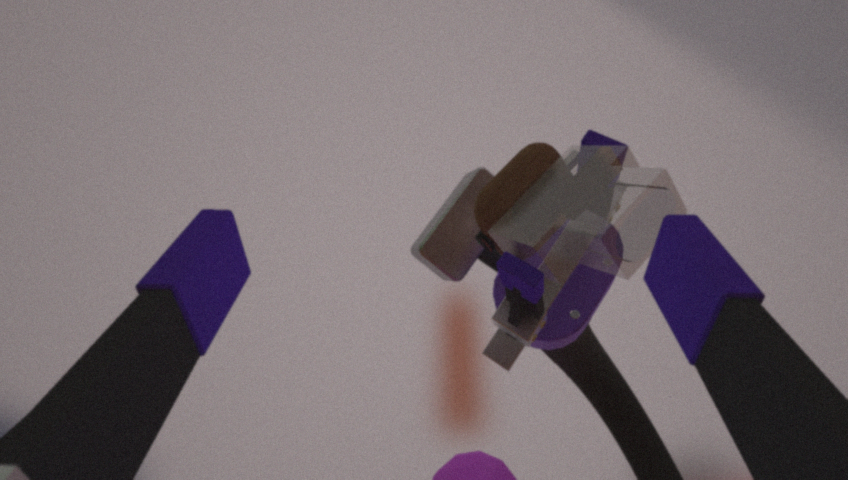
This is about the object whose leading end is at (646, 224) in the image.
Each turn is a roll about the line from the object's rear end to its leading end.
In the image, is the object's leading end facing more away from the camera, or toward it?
Toward
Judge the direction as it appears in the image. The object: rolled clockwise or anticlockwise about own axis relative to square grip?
Clockwise
